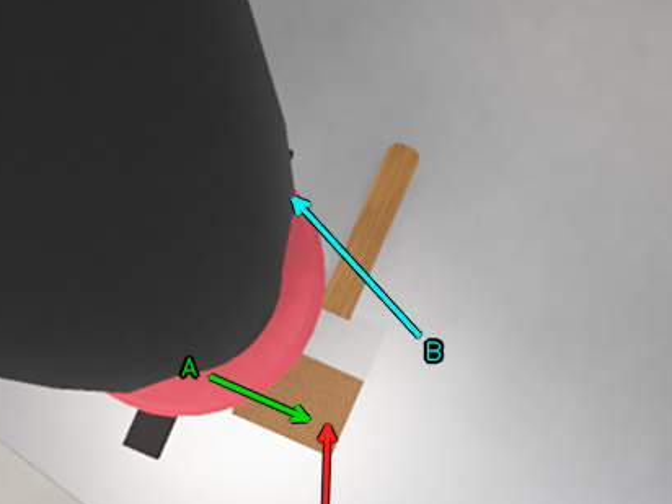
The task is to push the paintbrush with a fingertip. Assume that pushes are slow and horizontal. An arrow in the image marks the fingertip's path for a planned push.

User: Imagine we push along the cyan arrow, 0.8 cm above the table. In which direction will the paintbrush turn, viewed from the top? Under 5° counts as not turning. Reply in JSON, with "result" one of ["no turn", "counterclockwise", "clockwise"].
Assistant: {"result": "counterclockwise"}
